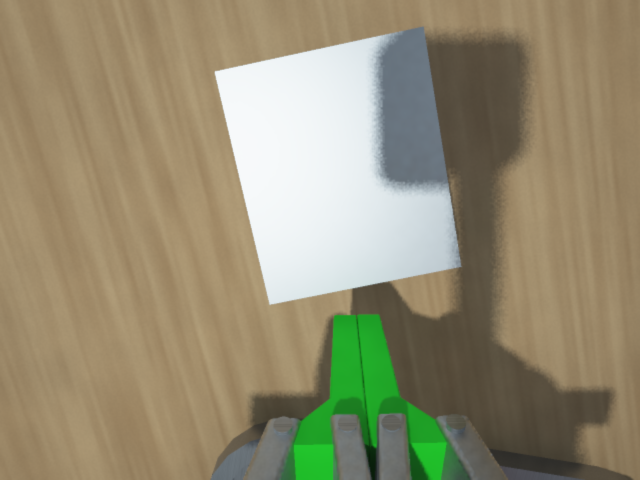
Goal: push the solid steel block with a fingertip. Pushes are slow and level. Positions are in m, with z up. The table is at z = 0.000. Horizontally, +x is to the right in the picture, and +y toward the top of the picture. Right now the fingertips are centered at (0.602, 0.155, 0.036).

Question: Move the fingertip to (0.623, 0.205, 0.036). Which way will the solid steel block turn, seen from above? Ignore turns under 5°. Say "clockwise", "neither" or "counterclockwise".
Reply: counterclockwise

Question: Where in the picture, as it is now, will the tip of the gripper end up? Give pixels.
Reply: (426, 182)

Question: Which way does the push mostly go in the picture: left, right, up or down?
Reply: up

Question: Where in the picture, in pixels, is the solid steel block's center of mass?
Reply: (340, 168)

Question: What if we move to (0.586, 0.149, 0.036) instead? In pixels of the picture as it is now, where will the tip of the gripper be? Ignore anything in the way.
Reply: (304, 356)

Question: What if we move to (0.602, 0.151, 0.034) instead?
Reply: (355, 348)

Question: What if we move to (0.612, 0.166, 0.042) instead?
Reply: (389, 314)
